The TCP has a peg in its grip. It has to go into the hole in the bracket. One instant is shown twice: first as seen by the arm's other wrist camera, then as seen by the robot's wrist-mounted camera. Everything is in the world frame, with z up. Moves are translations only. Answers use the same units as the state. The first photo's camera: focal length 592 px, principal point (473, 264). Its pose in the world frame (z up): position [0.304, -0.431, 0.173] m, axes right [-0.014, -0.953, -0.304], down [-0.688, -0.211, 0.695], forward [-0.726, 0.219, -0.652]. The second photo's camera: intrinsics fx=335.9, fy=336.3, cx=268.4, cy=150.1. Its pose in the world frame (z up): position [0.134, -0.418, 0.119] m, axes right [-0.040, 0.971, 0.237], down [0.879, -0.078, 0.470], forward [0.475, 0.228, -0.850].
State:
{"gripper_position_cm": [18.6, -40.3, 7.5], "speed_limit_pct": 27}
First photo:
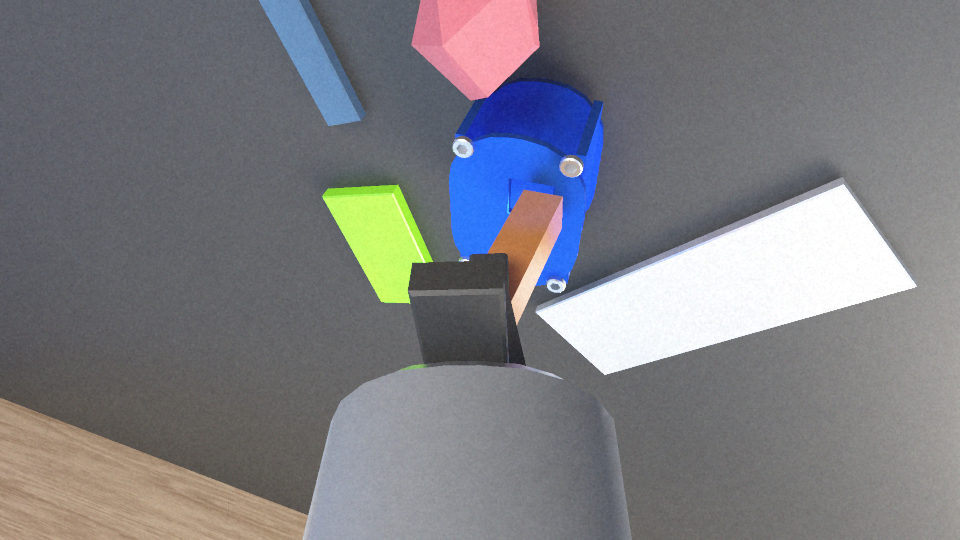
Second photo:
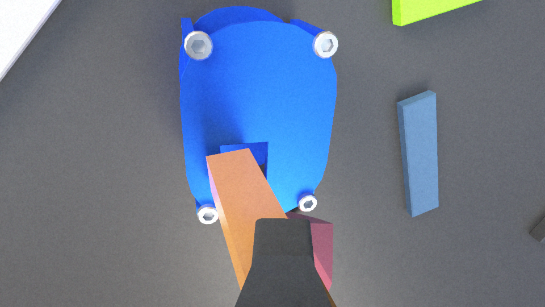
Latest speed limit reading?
27%

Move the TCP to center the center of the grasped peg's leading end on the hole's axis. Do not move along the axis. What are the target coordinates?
[18.6, -39.8, 7.5]

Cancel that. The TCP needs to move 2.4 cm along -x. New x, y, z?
[16.2, -40.3, 7.5]
